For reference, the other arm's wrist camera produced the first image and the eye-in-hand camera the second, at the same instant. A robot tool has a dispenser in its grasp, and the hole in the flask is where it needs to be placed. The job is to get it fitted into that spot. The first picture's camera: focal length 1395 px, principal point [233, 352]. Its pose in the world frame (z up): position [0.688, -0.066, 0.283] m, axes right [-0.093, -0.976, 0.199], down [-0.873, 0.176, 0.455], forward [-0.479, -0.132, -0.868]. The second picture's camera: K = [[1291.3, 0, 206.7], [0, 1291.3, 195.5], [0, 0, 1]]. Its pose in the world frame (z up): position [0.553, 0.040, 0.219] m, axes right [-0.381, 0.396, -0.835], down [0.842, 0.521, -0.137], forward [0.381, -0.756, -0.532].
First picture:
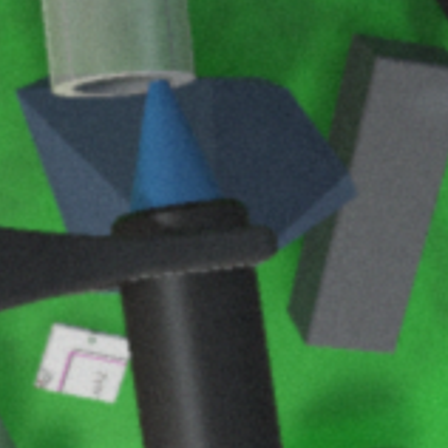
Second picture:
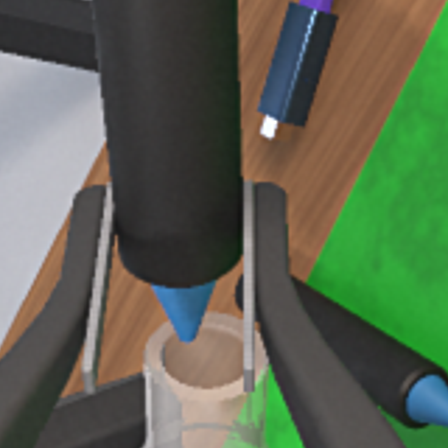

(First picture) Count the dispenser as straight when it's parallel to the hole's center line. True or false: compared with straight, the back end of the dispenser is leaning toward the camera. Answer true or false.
true

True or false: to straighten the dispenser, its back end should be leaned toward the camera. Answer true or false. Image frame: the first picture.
false

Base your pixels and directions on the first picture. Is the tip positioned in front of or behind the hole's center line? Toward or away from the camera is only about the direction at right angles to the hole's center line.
In front

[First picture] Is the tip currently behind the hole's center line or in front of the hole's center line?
In front

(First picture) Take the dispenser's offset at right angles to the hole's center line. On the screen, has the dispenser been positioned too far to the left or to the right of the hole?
It has been positioned too far to the right.

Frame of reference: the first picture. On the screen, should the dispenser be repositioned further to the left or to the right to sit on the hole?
It should be repositioned further to the left.
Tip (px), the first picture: [158, 81]
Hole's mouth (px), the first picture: [123, 84]
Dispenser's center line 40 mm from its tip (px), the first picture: [208, 417]
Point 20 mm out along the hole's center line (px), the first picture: [142, 253]
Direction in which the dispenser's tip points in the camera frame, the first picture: [-0.15, -0.99, -0.02]
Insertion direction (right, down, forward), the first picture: [-0.11, -0.99, -0.04]
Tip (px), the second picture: [187, 336]
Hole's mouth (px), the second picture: [206, 355]
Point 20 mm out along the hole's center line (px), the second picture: [207, 242]
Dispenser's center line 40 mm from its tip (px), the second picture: [170, 90]
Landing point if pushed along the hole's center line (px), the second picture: [187, 337]
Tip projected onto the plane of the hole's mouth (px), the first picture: [158, 79]

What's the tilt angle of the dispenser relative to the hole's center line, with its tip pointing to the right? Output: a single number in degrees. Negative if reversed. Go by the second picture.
3

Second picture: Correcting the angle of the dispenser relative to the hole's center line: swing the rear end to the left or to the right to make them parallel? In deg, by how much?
Right, 3°

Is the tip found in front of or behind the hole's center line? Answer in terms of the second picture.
Behind
